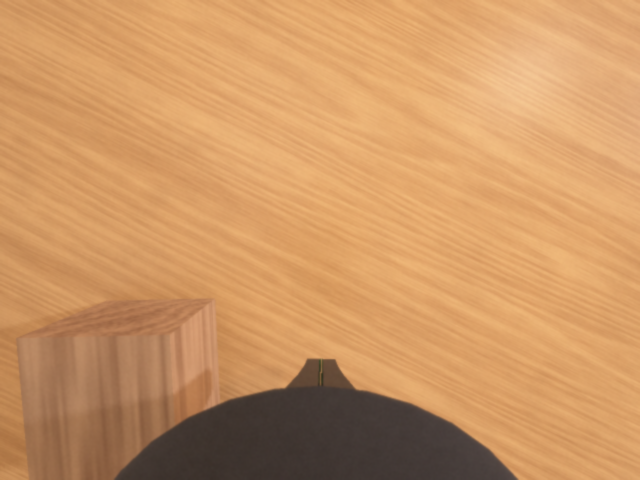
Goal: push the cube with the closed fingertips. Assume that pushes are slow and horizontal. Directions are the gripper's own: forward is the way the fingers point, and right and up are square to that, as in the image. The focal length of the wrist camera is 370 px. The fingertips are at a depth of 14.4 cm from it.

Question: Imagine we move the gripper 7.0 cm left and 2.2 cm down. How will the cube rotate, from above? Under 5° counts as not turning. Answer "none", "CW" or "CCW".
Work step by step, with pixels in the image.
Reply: The push goes from [321, 368] to [143, 418].
In the image, it goes mostly left.
The center of mass is at [136, 376]. Projected to the push's height, it's at [124, 388].
The push's line passes below the center of mass.
Pushing left, below the center of mass, turns it clockwise.
Answer: CW

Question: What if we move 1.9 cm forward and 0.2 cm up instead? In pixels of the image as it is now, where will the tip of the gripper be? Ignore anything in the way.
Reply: [321, 347]

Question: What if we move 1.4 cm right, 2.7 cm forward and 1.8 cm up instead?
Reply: [353, 305]
